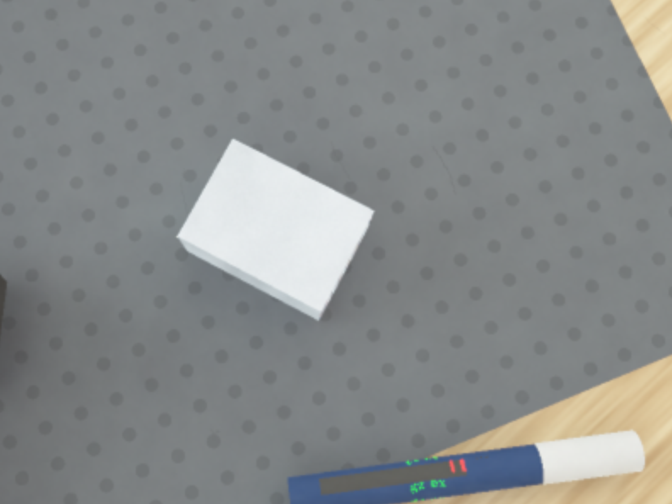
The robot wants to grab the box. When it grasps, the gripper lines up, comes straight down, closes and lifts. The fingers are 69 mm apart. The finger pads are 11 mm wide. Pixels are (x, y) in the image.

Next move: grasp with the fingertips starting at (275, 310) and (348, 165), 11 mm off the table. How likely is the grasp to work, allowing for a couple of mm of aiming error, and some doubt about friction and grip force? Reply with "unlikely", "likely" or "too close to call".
likely
